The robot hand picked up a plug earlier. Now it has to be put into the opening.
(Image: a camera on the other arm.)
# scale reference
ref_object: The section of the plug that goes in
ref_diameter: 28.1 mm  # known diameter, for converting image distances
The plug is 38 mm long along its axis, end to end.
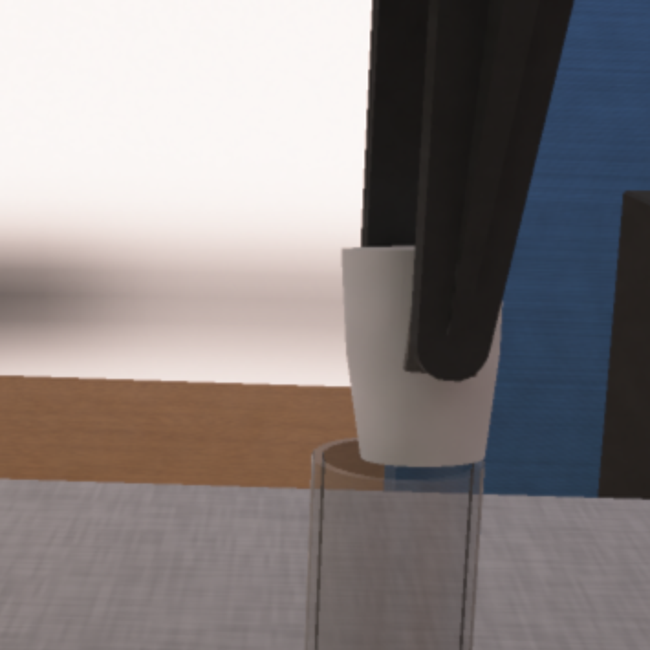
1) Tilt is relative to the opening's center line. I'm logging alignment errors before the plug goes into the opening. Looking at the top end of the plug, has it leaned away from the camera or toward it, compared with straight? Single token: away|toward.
away

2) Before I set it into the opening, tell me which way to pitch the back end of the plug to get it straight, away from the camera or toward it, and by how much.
Toward the camera by 6°

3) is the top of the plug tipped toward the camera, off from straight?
no

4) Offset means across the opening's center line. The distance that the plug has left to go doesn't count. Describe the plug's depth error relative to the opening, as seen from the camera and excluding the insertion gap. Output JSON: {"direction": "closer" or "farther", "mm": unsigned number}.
{"direction": "closer", "mm": 3}

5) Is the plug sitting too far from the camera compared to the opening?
No

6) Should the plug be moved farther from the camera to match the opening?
Yes

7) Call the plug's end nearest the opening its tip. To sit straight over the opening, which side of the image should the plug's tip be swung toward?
Left

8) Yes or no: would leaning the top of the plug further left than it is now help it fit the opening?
no

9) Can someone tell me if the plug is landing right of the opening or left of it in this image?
It's landing right of it.
